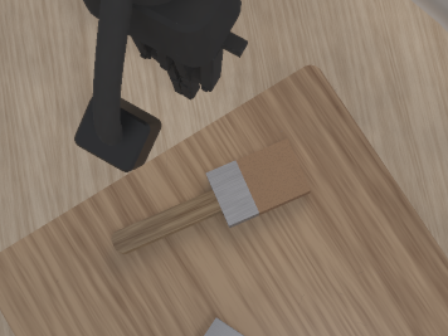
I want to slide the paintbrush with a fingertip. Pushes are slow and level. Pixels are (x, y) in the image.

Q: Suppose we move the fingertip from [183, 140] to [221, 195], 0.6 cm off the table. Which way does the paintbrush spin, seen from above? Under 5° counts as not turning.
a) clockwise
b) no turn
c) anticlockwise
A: b
